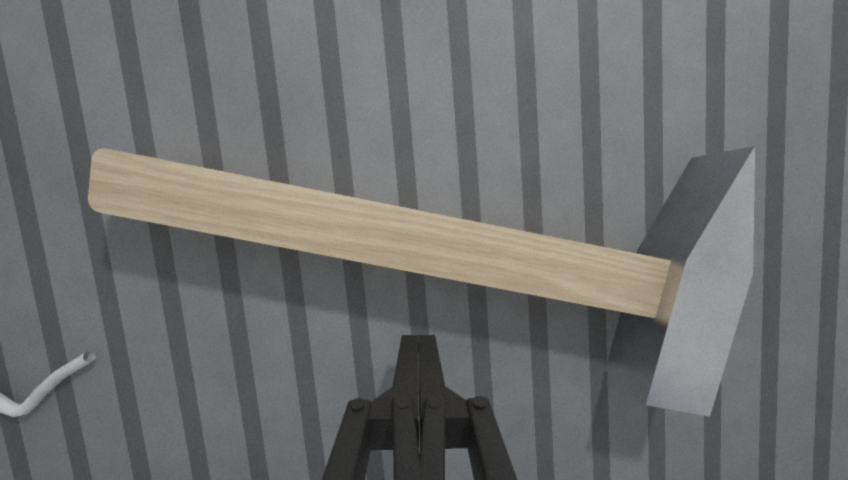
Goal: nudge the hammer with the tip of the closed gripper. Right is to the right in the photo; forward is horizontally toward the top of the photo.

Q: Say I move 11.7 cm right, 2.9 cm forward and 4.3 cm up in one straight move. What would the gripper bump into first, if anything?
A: Nothing

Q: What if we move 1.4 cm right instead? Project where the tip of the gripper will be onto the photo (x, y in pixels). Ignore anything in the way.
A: [447, 347]

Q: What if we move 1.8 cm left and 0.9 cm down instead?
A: [381, 339]

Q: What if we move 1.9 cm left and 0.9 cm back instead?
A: [378, 366]

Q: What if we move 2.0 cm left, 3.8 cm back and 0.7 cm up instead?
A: [374, 435]

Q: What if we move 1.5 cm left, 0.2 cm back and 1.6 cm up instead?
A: [382, 368]
